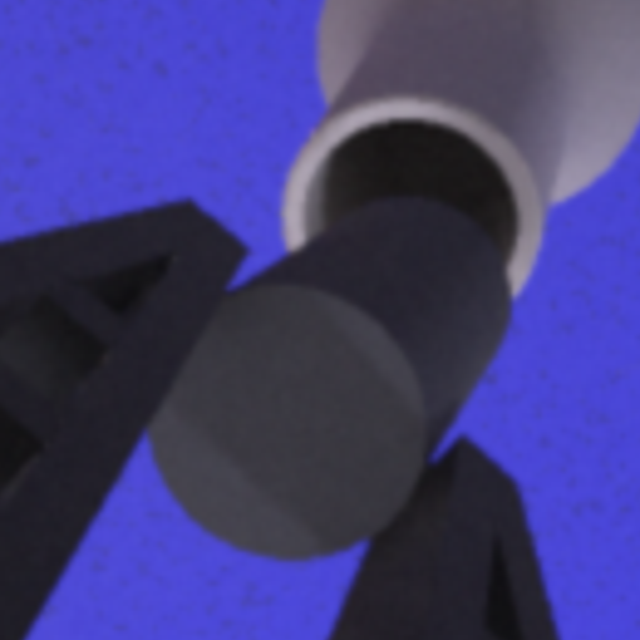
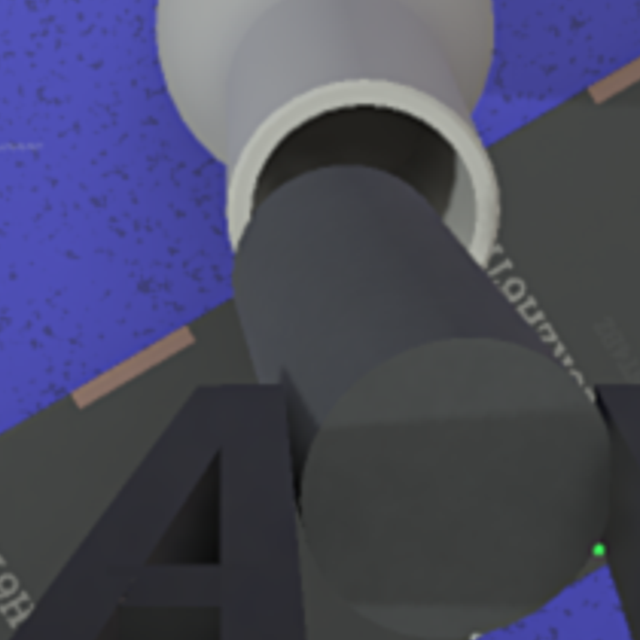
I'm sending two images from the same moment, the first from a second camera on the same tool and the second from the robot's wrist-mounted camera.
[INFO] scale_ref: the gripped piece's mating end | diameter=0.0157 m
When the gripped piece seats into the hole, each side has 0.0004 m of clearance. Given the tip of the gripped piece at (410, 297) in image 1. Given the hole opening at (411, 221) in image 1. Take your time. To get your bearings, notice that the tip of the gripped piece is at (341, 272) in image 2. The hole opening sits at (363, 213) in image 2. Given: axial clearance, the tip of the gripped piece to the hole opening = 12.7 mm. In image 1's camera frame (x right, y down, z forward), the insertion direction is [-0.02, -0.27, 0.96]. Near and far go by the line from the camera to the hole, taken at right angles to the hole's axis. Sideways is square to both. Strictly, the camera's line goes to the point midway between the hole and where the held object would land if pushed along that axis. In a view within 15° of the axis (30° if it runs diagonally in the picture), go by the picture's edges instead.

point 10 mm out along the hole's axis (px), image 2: (373, 260)
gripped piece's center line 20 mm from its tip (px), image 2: (408, 395)
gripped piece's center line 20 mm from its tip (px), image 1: (338, 371)
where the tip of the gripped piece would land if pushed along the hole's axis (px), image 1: (432, 243)
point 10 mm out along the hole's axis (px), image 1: (392, 263)
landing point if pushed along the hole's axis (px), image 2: (331, 211)

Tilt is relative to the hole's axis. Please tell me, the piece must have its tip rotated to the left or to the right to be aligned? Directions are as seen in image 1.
To the left.

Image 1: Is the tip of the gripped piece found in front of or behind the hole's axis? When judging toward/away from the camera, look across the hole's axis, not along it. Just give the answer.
behind

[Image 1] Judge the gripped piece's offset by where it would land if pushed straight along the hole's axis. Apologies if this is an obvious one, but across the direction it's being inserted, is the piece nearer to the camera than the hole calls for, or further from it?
further

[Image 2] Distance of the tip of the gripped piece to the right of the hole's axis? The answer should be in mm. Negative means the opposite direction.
-2.3

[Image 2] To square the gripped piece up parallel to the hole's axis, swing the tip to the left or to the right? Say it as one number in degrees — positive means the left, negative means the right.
-8
